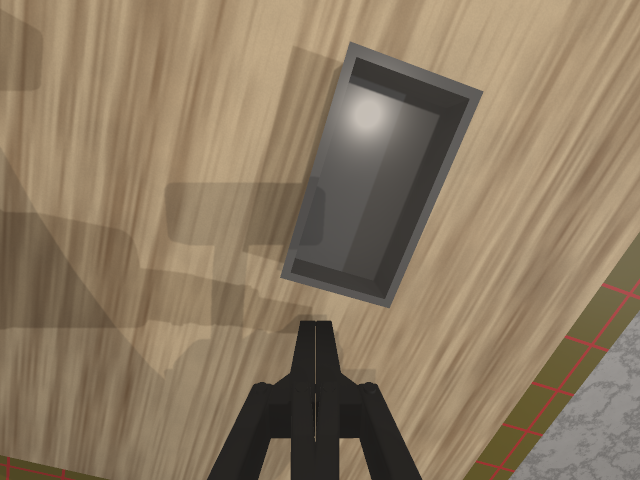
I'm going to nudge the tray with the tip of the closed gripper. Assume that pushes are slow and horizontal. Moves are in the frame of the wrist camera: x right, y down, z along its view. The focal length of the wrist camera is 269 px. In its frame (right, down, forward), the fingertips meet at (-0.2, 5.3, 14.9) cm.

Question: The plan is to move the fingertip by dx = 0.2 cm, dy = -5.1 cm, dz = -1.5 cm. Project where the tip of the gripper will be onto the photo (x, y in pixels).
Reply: (318, 243)

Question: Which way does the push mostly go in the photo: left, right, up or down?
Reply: up

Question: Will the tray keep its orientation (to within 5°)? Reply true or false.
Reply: false
